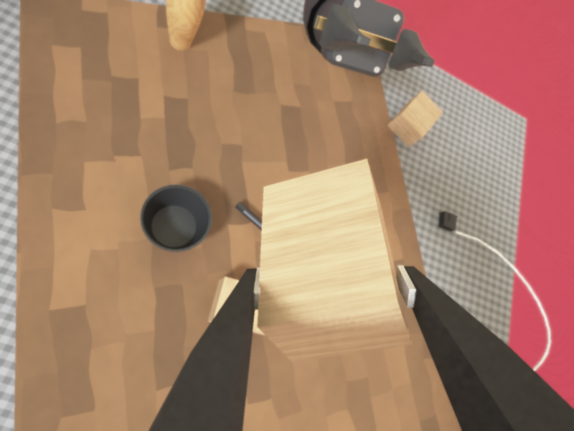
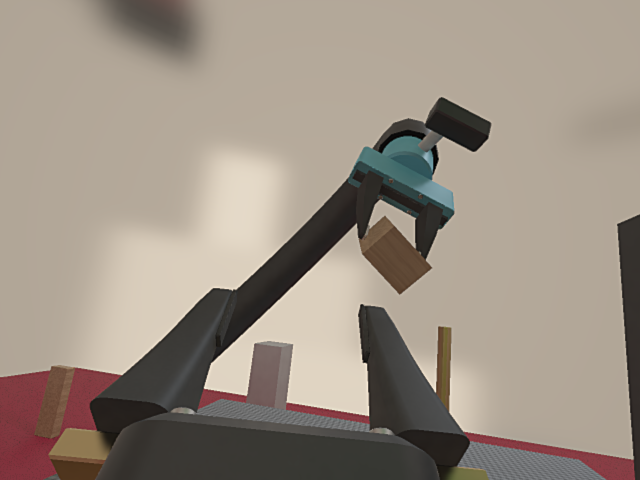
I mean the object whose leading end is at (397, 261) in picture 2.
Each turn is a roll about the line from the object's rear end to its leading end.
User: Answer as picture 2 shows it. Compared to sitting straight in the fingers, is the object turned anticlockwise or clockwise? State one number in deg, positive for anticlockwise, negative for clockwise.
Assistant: -20
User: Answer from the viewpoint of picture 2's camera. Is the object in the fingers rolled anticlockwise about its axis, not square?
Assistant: No
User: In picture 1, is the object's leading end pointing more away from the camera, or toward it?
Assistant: Away
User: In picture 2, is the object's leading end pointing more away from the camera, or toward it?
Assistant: Toward
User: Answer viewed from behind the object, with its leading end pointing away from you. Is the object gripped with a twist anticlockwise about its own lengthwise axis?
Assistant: Yes
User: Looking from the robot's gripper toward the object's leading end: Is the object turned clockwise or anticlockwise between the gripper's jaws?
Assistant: Anticlockwise
